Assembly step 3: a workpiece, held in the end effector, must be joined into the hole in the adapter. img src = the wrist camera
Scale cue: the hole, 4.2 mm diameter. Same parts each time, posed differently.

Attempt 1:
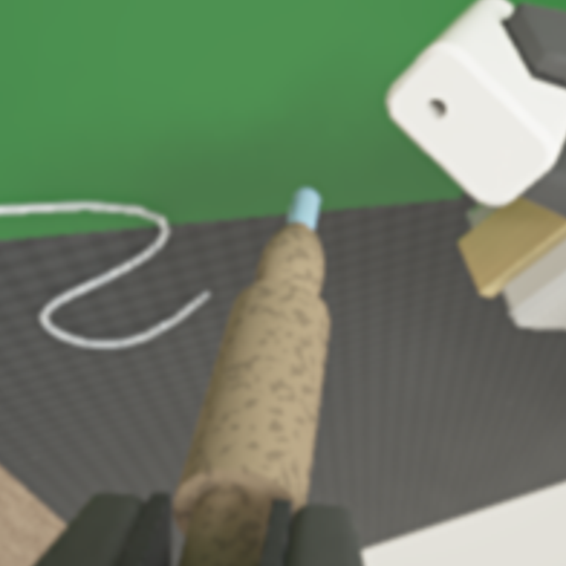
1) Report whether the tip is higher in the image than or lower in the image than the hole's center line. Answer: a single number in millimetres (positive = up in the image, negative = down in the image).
1.1

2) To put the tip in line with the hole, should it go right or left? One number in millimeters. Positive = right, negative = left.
6.5

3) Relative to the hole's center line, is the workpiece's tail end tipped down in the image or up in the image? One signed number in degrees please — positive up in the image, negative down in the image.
-1.2
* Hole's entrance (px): [436, 108]

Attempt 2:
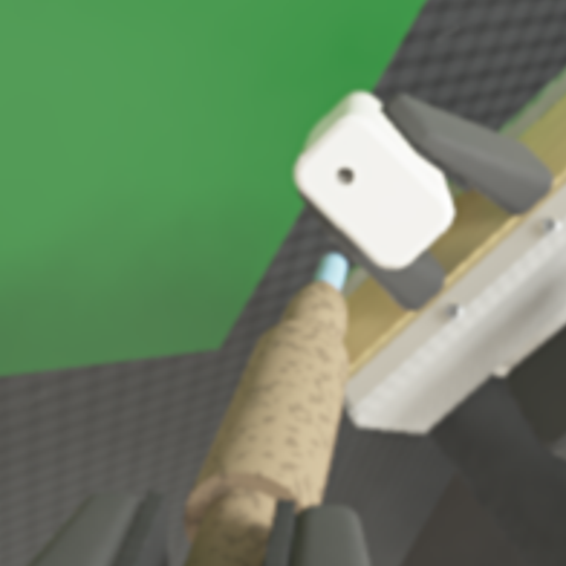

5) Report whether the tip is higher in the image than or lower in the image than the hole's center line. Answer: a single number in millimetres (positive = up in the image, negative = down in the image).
-3.1

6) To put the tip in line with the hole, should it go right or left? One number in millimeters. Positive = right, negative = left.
0.0

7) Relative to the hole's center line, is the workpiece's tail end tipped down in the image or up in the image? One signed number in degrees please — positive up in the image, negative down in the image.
-5.3
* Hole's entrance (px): [345, 176]

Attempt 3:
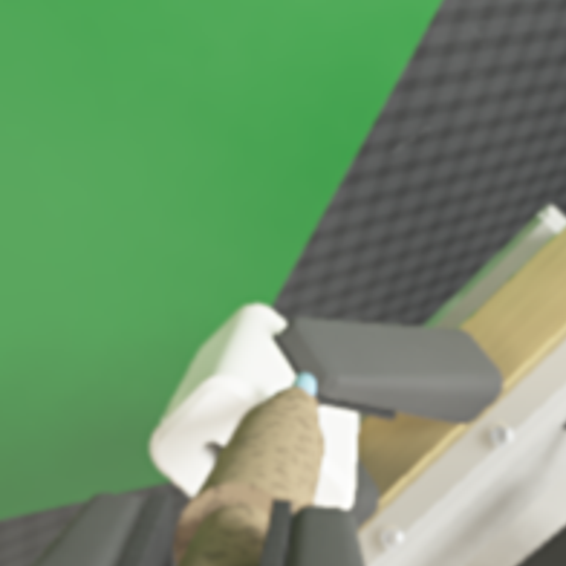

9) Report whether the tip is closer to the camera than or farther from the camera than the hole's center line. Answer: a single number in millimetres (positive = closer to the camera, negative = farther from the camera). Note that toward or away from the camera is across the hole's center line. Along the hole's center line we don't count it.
14.6

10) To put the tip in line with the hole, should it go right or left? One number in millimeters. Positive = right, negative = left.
-10.0

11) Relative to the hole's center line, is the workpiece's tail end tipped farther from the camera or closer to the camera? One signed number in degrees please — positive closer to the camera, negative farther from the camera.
8.7
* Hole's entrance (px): [213, 453]
